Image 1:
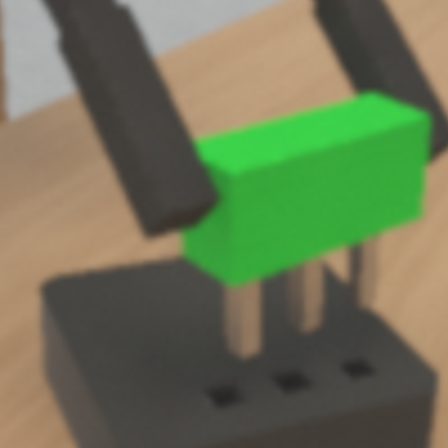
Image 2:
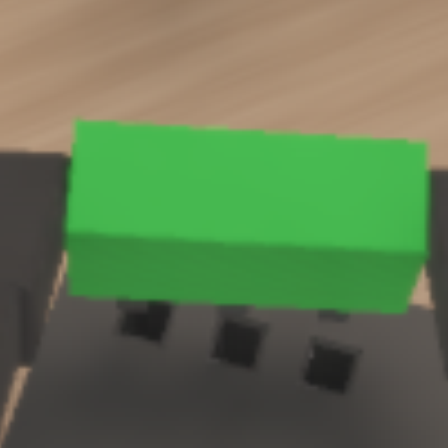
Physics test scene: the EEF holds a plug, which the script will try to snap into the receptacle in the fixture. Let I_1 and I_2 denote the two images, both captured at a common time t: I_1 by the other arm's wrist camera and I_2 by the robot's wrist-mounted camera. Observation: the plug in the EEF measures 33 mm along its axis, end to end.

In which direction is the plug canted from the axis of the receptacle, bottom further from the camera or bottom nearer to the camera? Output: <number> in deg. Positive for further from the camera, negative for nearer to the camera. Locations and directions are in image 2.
1

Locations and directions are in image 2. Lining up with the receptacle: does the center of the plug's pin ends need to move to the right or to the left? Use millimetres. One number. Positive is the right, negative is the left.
0.7

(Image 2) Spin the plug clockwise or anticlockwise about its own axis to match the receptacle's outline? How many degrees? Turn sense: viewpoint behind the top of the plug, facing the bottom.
14° clockwise

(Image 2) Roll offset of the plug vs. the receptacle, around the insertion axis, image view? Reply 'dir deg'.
ccw 14

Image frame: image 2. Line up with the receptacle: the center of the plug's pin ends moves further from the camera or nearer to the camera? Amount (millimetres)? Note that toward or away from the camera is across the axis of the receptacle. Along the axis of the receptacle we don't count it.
1.0 mm nearer

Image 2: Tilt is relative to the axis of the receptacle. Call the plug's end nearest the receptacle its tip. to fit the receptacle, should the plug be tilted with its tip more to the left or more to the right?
right
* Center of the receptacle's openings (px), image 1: x=294, y=379
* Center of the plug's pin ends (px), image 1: x=304, y=323
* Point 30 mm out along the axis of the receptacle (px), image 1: x=304, y=211
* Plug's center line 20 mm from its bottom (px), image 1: x=307, y=210
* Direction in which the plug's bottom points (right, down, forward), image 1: [-0.02, 0.90, 0.43]
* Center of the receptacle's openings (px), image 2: x=237, y=341
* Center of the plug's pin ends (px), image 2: x=233, y=302
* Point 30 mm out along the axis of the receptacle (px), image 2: x=241, y=244
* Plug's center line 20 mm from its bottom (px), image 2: x=243, y=235
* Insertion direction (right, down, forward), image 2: [-0.05, 0.45, 0.89]
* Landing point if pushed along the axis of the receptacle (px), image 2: x=232, y=333
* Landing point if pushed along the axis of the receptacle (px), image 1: x=301, y=380

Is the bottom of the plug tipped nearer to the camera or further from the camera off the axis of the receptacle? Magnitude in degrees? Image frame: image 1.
1° further

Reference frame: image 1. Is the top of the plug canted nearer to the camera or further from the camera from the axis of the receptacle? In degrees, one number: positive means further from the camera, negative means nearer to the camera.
-1

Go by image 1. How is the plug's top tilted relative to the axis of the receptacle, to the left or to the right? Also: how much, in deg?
2° left

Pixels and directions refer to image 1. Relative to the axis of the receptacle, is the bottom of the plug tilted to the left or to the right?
Right
